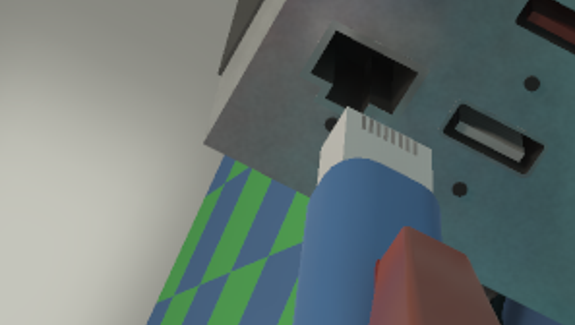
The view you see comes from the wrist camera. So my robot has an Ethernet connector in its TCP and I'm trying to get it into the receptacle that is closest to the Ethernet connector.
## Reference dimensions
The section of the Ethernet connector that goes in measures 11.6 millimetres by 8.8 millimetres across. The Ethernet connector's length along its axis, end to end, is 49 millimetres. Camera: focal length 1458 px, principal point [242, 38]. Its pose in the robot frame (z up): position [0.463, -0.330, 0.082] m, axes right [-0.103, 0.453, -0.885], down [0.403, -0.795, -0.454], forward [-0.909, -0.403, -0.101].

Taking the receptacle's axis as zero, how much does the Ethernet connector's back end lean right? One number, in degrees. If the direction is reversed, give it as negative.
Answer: 0
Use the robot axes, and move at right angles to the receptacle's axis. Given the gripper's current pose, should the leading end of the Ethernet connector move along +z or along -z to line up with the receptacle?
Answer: +z
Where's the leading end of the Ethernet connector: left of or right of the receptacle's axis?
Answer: Right
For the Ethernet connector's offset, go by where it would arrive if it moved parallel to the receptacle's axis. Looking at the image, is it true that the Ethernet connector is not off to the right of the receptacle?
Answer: No
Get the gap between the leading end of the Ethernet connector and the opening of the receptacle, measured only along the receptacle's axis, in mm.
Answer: 11.2 mm
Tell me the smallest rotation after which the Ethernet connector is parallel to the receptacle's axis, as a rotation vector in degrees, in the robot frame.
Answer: [0, 0, 0]
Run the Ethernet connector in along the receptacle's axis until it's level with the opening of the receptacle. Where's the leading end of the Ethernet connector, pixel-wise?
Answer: [377, 106]
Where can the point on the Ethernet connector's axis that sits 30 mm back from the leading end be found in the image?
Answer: [370, 285]
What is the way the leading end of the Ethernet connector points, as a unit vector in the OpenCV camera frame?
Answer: [0.10, -0.40, 0.91]
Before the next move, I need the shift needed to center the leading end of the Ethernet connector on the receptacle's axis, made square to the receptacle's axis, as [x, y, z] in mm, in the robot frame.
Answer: [0.0, 3.4, 3.9]
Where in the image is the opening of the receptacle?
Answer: [364, 72]
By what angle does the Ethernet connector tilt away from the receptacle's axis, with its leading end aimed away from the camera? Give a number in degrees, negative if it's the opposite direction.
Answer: 0
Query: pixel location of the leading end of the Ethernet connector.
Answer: [376, 147]
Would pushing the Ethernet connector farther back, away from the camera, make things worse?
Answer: Yes
